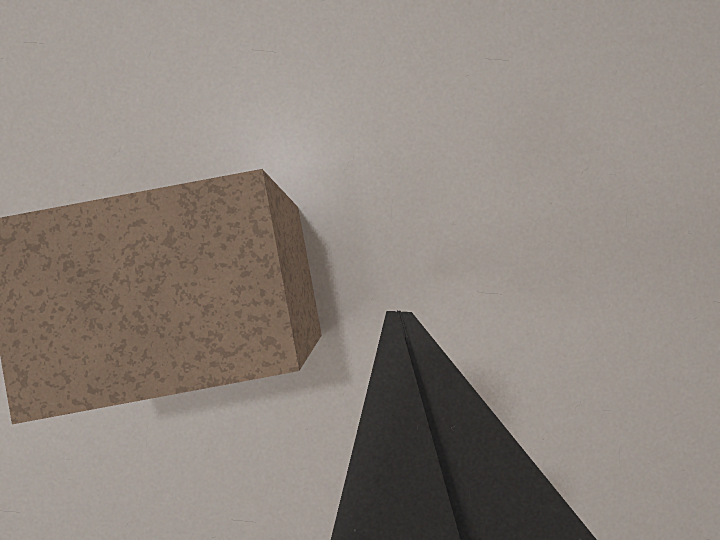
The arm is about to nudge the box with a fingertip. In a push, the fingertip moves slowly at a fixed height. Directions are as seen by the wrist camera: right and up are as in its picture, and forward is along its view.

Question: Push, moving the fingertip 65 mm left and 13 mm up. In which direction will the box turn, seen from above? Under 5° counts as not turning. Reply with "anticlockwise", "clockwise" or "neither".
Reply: neither

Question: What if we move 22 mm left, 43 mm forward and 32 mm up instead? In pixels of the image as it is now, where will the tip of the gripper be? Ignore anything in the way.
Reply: (352, 256)

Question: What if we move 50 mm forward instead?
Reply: (387, 307)
